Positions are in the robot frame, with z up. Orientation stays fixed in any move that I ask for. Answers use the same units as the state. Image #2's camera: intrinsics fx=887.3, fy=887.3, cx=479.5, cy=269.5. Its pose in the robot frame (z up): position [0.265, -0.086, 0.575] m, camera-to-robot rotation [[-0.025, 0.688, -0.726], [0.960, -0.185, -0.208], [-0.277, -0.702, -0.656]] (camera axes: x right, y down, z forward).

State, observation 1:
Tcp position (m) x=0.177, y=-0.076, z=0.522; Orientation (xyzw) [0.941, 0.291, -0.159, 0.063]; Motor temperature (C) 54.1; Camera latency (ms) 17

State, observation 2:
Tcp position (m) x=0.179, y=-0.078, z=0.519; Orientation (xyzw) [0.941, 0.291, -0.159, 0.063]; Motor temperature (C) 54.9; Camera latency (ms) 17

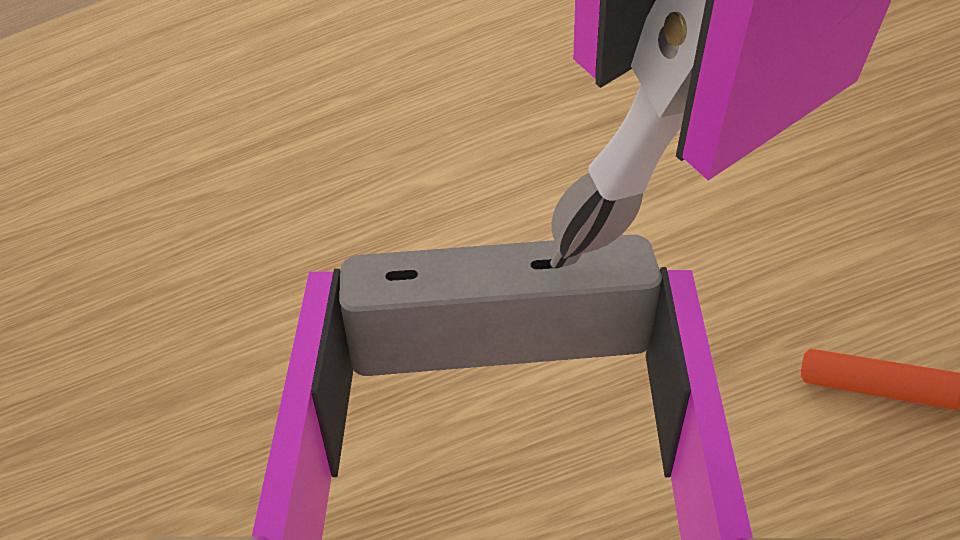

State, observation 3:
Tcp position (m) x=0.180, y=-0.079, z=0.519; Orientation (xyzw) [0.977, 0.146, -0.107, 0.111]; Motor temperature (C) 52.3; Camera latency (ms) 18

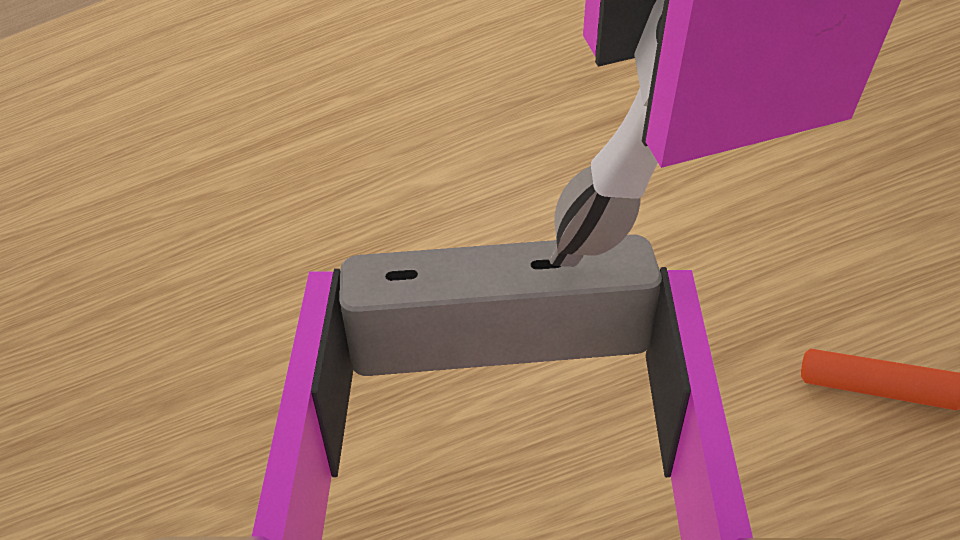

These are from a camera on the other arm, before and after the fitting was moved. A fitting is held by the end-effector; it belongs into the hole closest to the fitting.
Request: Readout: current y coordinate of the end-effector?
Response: -0.079

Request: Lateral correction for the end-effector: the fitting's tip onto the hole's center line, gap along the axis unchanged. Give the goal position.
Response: x=0.178, y=-0.081, z=0.520
